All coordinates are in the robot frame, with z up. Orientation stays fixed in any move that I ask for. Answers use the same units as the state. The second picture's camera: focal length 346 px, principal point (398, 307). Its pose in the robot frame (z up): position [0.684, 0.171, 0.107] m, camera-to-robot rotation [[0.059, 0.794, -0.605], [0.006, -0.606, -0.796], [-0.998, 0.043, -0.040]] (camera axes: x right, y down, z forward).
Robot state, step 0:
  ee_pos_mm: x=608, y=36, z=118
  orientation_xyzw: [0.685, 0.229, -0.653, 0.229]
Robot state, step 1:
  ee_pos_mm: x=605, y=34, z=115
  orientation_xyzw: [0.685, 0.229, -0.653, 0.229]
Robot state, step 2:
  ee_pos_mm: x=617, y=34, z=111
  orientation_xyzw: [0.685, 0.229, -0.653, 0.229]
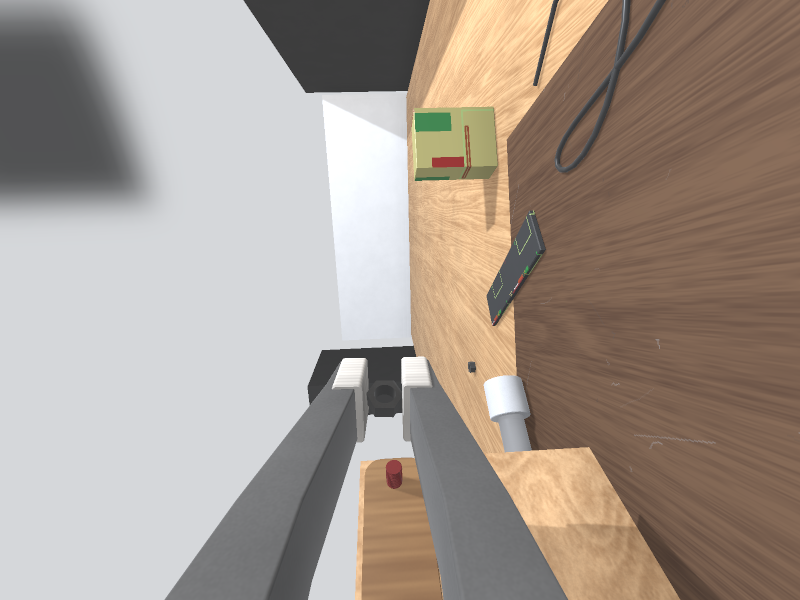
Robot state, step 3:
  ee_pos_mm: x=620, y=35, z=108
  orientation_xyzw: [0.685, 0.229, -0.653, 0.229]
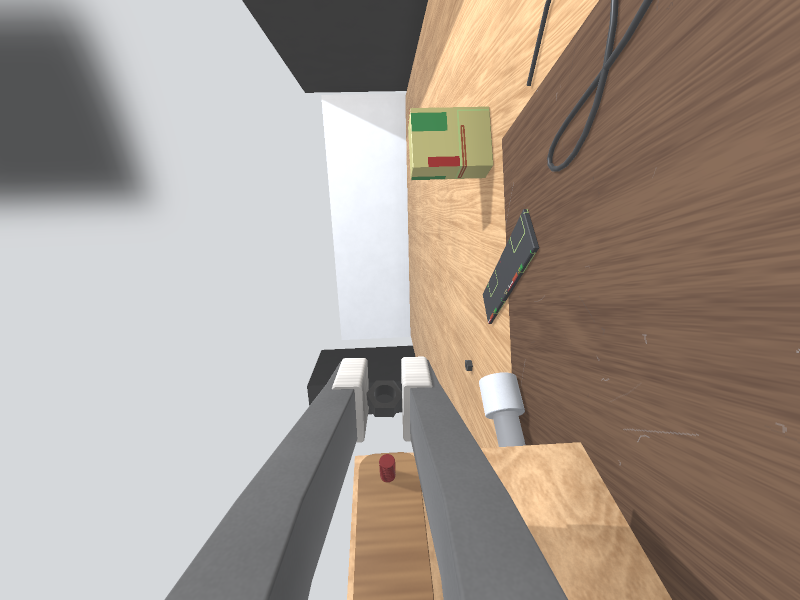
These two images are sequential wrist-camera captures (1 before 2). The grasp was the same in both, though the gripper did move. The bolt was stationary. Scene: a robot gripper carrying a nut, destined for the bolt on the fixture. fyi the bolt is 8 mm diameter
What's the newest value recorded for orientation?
[0.685, 0.229, -0.653, 0.229]
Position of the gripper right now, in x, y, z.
x=620, y=35, z=108
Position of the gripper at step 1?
x=605, y=34, z=115
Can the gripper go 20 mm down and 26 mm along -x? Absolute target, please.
x=594, y=35, z=88
